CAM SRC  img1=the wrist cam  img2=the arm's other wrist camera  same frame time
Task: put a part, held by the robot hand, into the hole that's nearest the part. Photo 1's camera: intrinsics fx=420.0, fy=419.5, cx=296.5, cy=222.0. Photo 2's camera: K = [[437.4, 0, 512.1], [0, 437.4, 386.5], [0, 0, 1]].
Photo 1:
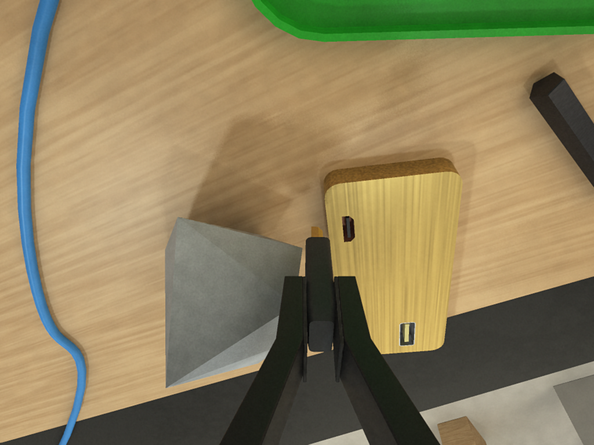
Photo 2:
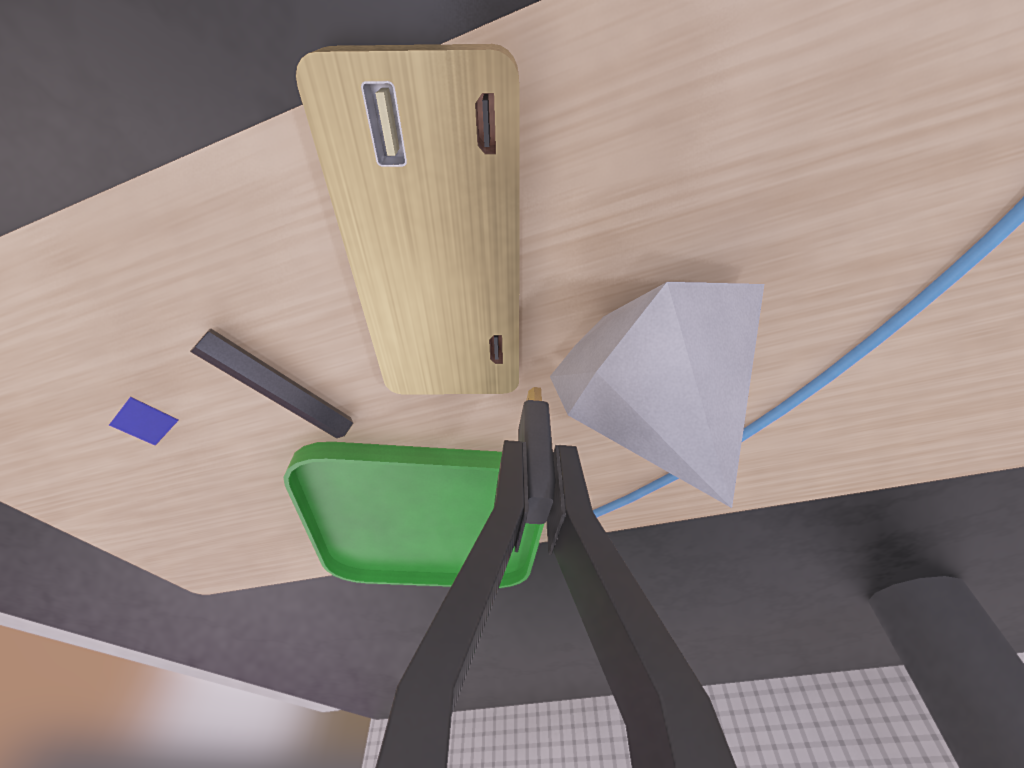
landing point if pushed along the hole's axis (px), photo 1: [315, 214]
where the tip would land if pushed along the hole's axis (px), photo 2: [530, 368]
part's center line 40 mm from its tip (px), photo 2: [536, 489]
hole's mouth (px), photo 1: [348, 229]
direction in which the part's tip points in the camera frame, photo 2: [0.00, -0.69, 0.72]
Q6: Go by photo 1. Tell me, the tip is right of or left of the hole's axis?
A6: left
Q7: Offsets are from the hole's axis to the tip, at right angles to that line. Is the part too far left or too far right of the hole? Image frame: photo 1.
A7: left
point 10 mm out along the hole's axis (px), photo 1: [350, 243]
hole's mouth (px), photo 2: [496, 349]
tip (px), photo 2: [532, 399]
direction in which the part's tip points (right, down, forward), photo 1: [0.01, -0.60, 0.80]
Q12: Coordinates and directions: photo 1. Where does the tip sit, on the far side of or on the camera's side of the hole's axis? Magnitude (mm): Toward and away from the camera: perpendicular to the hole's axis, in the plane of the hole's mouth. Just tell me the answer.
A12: camera's side, 10 mm
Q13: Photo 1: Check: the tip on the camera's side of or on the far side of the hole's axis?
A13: camera's side
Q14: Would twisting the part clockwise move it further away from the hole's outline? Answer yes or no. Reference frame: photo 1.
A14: Yes
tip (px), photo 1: [316, 240]
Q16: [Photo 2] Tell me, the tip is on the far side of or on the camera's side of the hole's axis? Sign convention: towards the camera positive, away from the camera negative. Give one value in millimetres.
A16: -10
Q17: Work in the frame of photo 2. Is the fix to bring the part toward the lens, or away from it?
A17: Toward the lens, 10 mm.
